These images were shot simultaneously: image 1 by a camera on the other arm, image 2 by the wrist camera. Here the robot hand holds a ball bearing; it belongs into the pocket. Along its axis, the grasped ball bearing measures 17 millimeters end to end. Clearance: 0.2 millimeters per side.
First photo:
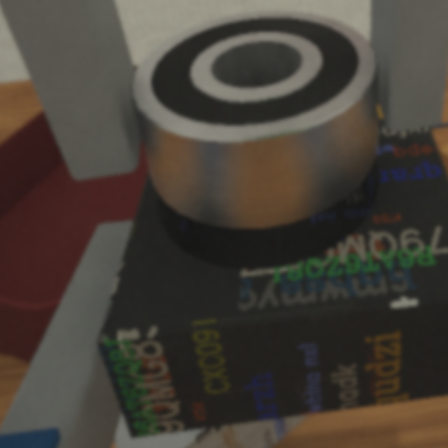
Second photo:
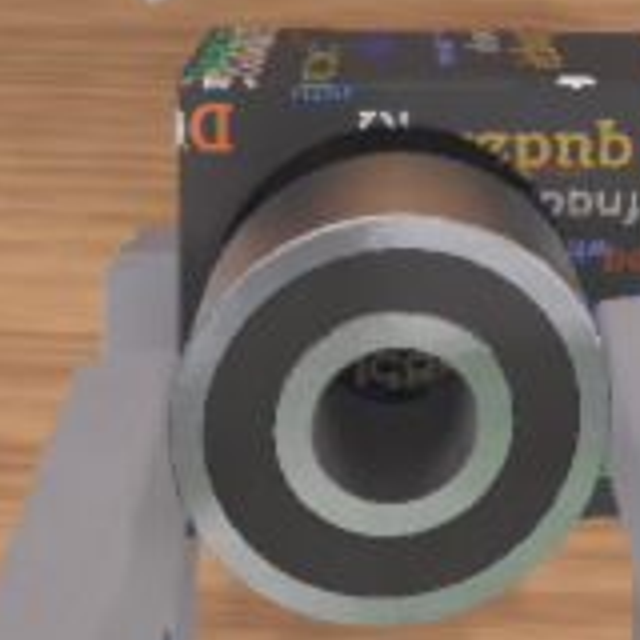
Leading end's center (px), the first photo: [266, 141]
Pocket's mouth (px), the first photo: [271, 179]
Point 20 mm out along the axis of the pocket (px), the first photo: [260, 94]
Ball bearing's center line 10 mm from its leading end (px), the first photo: [261, 98]
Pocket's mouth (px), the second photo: [394, 298]
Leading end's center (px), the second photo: [394, 336]
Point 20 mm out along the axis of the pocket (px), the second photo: [395, 389]
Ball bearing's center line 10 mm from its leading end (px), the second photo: [395, 385]
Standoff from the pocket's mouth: 9.2 mm
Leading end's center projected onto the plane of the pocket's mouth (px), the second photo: [394, 298]
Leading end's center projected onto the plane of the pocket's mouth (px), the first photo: [271, 179]

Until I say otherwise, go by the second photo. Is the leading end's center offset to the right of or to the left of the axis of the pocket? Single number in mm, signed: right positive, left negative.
0.0
